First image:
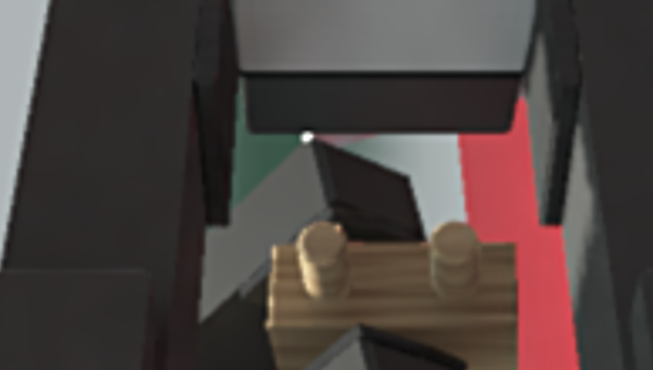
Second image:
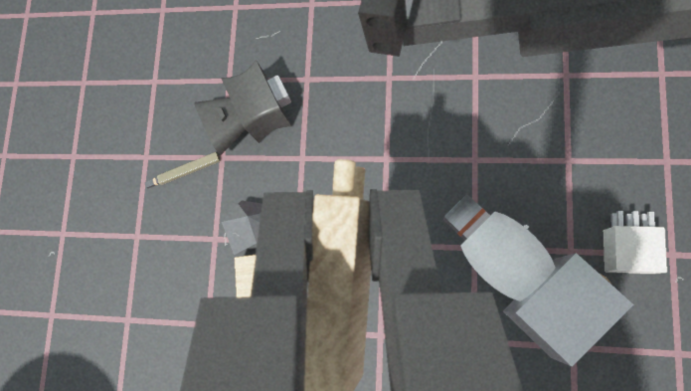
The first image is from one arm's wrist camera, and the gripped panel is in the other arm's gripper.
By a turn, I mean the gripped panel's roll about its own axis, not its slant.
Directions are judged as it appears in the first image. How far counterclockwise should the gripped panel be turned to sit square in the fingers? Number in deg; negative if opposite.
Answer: 14
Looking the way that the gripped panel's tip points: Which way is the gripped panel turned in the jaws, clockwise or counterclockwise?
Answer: counterclockwise
